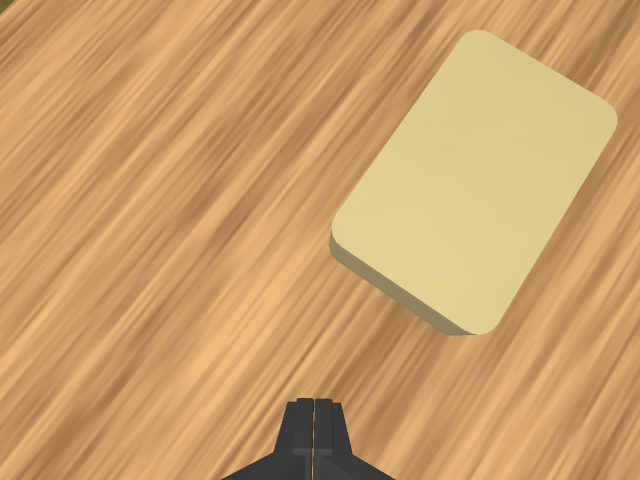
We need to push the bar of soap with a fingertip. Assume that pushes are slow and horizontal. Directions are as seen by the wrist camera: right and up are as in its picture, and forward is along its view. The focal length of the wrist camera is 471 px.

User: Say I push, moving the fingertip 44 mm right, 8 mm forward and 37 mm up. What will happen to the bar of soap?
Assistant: It slides, and turns counterclockwise by about 15° (seen from above).
